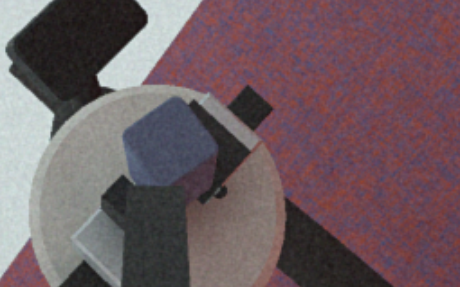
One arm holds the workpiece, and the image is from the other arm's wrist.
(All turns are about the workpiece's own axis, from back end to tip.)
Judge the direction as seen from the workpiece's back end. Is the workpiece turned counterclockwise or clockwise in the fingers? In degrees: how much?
11° counterclockwise
